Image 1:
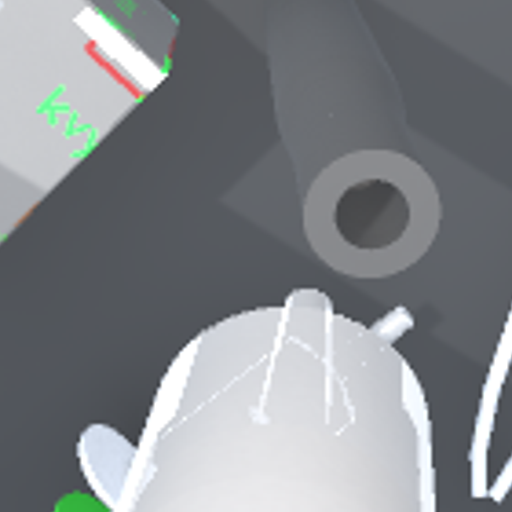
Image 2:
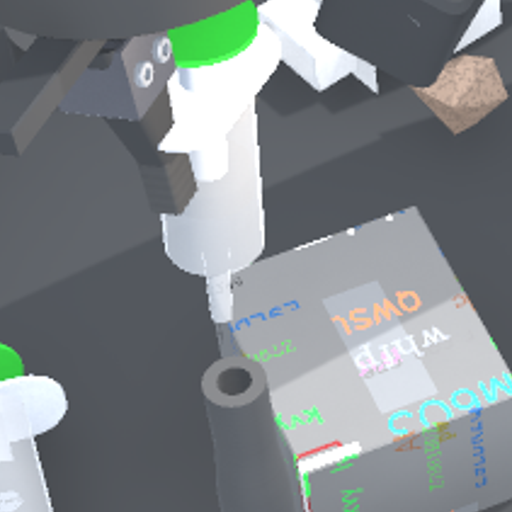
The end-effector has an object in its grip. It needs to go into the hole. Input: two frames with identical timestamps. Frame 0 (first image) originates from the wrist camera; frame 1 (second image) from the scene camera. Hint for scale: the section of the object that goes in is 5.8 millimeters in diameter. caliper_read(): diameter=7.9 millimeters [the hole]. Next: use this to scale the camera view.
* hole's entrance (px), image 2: (234, 381)
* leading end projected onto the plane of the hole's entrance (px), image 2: (228, 350)
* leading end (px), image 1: (308, 310)
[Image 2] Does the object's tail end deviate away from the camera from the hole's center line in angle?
yes
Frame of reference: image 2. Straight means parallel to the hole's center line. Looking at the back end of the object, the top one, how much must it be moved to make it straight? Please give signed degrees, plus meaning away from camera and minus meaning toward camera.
-6°
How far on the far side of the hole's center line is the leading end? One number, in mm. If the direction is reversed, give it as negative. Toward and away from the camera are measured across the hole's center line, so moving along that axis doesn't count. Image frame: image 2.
9.0
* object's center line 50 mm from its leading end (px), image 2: (205, 145)
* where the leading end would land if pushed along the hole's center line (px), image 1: (301, 259)
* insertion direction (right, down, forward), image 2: [0.05, 0.64, 0.77]
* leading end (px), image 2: (221, 315)
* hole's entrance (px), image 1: (372, 214)
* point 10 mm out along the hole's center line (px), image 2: (228, 353)
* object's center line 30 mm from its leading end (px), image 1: (284, 486)
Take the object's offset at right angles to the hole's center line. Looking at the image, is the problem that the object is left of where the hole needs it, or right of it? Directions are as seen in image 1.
It's left of it.
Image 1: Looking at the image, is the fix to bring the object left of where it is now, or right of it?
The fix is to bring it right.
